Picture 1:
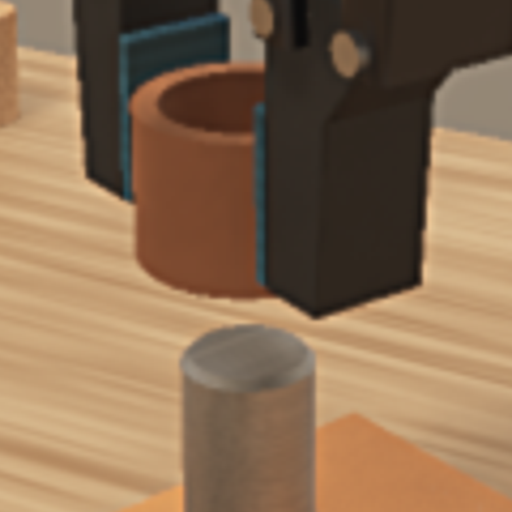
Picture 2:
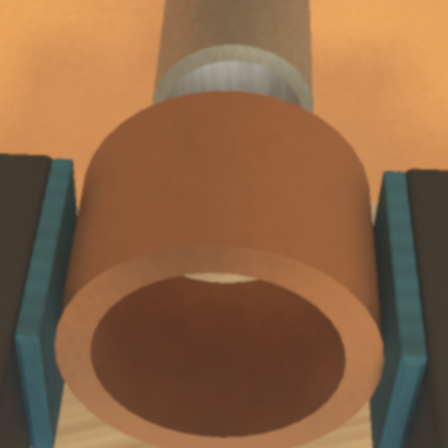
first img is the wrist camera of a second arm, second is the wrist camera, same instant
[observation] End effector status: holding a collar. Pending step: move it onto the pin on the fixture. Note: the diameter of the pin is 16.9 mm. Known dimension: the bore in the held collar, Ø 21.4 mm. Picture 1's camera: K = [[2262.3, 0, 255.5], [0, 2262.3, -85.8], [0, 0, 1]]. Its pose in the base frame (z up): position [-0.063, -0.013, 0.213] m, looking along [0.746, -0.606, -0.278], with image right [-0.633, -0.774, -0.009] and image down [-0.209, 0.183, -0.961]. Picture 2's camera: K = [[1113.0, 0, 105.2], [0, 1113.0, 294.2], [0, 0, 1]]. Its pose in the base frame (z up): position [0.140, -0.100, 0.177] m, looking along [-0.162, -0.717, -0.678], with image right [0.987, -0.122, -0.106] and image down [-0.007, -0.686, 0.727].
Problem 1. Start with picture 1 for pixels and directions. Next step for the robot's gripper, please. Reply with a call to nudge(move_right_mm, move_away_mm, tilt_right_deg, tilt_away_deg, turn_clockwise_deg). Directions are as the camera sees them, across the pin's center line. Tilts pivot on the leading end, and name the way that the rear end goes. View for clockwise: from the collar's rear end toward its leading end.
nudge(0.0, 0.4, 0, 0, 0)
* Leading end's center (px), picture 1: [247, 251]
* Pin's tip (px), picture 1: [248, 351]
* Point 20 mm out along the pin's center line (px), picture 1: [246, 201]
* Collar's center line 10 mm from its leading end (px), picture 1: [246, 175]
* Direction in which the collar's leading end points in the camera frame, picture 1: [0.01, 0.96, 0.28]
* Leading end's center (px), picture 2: [224, 205]
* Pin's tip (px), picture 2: [231, 119]
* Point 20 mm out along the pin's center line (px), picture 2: [225, 254]
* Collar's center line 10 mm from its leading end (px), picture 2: [220, 280]
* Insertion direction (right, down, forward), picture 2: [0.11, -0.73, 0.68]
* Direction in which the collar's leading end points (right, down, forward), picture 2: [0.11, -0.73, 0.68]
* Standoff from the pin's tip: 13.5 mm
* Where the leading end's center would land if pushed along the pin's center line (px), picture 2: [228, 118]
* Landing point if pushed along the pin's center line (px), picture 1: [248, 352]
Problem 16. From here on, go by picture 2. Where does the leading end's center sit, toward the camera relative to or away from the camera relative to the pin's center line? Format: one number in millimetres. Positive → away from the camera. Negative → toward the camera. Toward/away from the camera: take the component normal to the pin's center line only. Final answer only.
-0.2
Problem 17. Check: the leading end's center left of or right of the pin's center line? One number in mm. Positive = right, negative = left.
-0.3
